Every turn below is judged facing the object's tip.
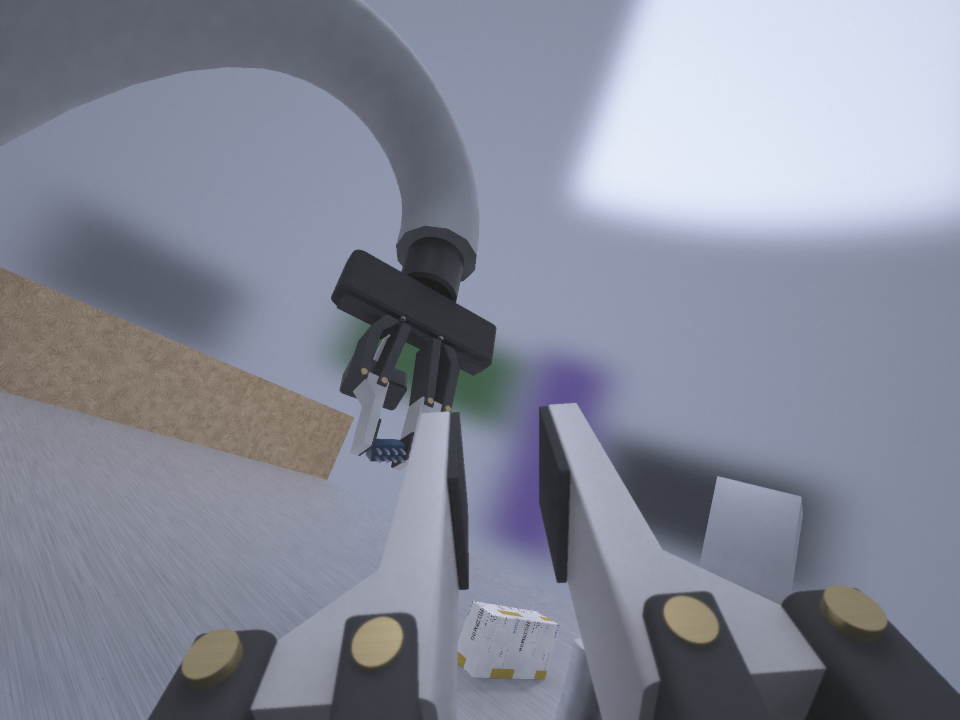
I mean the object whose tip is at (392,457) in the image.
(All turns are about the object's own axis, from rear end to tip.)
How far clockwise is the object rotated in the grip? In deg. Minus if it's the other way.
-19
